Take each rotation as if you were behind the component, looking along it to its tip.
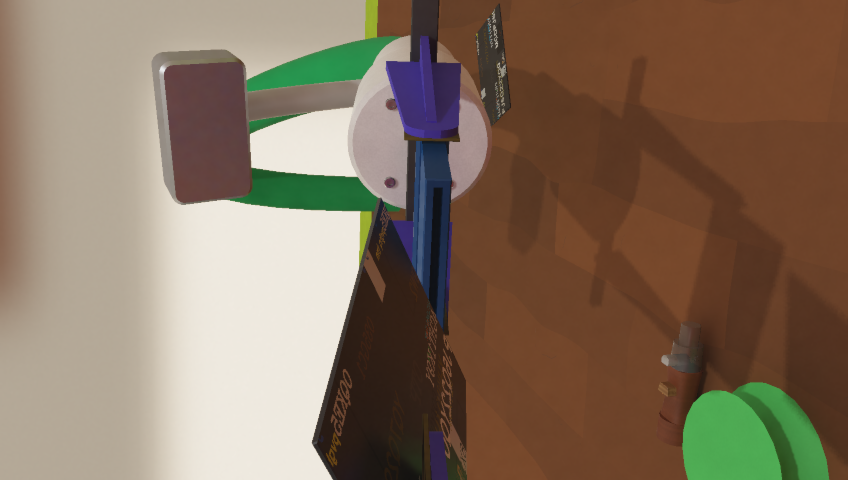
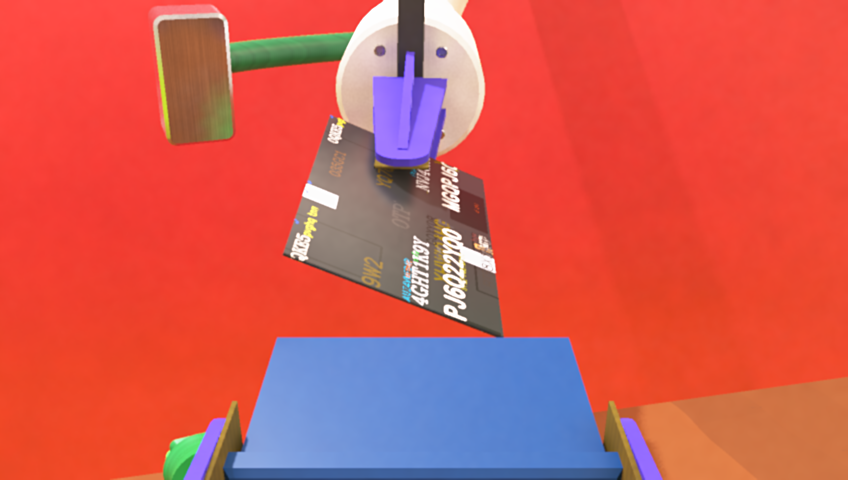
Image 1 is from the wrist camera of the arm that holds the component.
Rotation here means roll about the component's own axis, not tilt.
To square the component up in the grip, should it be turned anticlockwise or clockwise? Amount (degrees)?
Clockwise, 23°

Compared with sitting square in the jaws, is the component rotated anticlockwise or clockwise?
Anticlockwise

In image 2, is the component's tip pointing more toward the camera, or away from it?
Toward

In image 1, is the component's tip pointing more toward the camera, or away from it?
Away
